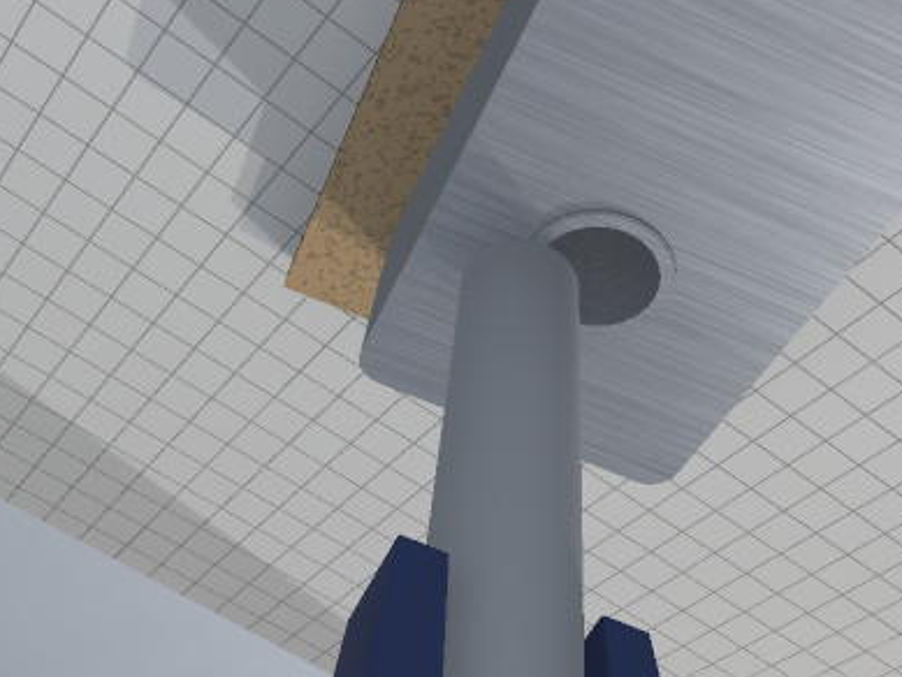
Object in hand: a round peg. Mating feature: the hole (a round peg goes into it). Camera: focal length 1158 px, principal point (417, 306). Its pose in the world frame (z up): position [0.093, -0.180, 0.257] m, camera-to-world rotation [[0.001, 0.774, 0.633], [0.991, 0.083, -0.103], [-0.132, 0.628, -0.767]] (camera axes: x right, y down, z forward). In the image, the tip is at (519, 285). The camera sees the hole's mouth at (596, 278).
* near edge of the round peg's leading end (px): (521, 242)
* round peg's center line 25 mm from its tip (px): (513, 395)
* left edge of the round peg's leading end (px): (469, 283)
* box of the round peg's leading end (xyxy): [469, 242, 570, 326]
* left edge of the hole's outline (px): (533, 274)
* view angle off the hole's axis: 38°
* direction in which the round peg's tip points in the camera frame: [0.10, -0.57, 0.82]
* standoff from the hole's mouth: 1.8 mm
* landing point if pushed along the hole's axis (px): (520, 277)
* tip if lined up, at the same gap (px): (596, 285)
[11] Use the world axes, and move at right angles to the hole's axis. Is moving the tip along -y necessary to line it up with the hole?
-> no
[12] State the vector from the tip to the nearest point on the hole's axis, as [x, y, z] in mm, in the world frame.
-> [-1.0, 10.8, 0.0]
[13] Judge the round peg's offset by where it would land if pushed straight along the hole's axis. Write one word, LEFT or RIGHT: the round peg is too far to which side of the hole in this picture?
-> LEFT
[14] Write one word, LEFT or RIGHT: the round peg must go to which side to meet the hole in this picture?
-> RIGHT
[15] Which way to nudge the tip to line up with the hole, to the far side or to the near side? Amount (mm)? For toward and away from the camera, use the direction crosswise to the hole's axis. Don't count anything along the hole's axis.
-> 0.7 mm to the near side
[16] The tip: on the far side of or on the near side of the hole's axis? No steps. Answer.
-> far side
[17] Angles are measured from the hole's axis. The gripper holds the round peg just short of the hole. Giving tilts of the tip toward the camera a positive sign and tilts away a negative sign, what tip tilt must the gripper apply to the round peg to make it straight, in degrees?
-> +4°
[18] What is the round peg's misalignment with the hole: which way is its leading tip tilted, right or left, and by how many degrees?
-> Left, 2 degrees
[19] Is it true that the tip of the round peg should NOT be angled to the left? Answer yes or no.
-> yes
